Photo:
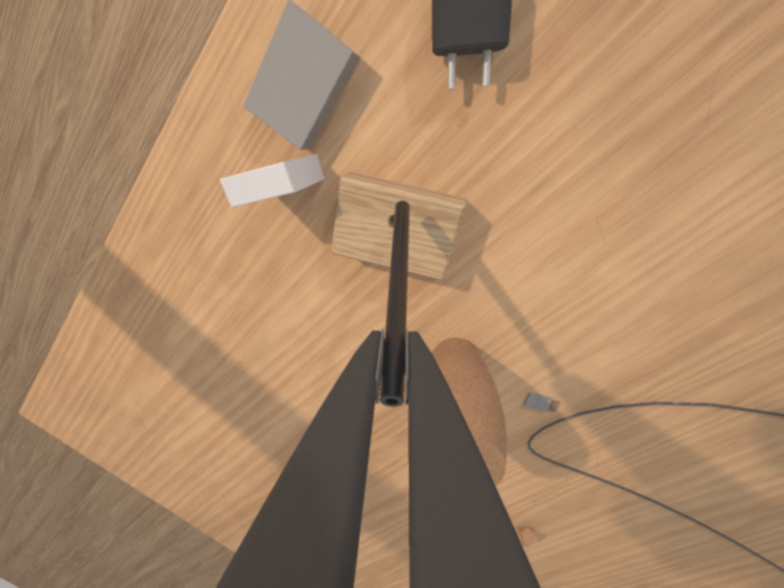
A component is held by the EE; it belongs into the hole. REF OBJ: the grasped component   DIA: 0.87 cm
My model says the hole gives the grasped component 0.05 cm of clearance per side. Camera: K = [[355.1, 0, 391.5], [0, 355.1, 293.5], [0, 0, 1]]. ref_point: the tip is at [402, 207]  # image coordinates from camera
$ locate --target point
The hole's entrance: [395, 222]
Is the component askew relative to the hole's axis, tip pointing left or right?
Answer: Left
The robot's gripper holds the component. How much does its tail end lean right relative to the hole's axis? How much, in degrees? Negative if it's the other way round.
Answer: 5
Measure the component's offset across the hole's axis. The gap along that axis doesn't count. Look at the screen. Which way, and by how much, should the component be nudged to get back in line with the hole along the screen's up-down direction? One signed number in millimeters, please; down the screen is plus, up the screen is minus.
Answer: +13.8 mm
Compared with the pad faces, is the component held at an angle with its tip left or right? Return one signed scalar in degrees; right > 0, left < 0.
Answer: 1
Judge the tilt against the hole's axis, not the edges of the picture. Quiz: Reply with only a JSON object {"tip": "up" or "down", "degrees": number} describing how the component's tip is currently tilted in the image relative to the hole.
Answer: {"tip": "up", "degrees": 21}
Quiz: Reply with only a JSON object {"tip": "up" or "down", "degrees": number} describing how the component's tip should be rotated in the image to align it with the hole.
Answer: {"tip": "down", "degrees": 21}
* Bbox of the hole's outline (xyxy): [388, 215, 403, 229]
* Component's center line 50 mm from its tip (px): [399, 265]
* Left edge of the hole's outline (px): [388, 222]
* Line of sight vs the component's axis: 33 degrees
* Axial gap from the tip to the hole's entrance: 17.5 mm
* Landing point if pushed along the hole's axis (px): [406, 200]
